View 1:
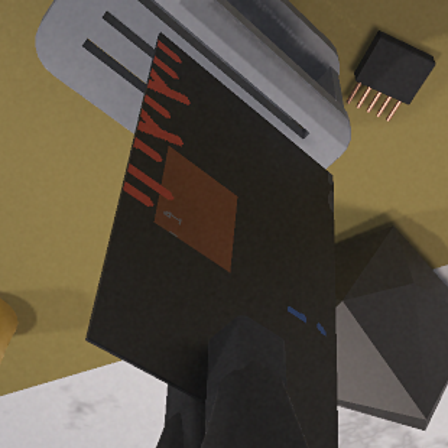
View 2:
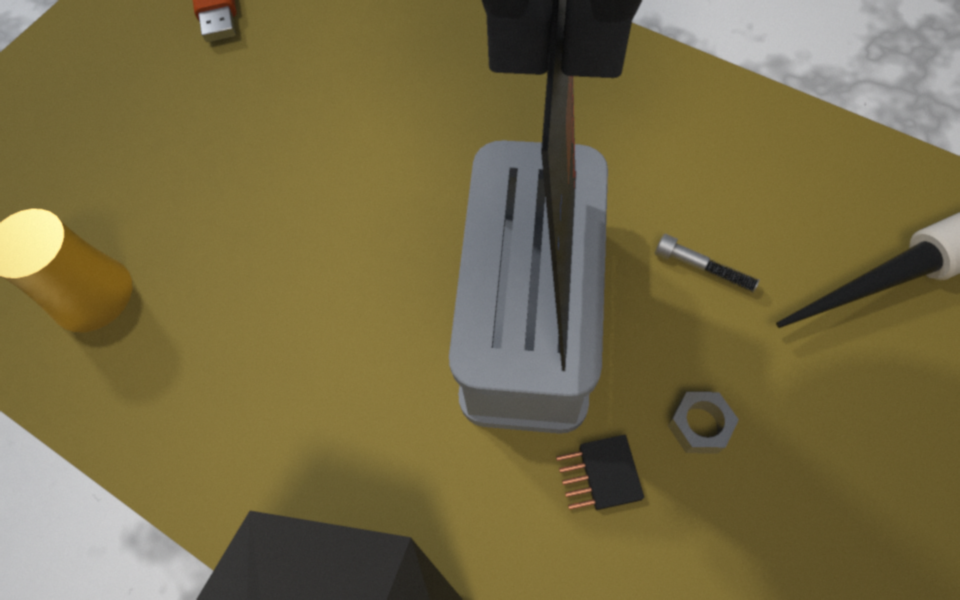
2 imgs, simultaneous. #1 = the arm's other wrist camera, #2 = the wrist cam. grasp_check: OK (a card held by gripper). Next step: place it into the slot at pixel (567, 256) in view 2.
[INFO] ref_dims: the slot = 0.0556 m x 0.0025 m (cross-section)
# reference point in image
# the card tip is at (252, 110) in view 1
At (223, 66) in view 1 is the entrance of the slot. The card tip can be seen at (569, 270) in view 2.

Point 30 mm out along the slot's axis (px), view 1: (221, 135)
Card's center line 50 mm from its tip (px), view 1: (239, 261)
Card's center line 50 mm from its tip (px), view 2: (563, 149)
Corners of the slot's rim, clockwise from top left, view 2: (567, 170), (576, 171), (567, 353), (557, 353)
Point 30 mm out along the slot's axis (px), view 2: (576, 196)
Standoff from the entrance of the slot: 9.6 mm
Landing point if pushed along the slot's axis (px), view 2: (566, 286)
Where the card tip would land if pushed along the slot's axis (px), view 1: (252, 89)

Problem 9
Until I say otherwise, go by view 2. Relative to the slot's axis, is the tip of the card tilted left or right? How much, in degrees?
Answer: Right, 5°

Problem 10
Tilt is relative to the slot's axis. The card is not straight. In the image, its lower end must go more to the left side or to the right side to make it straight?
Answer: left

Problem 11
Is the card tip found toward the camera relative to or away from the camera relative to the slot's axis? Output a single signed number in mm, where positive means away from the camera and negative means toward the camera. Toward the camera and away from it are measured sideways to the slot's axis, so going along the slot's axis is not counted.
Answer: -8.8
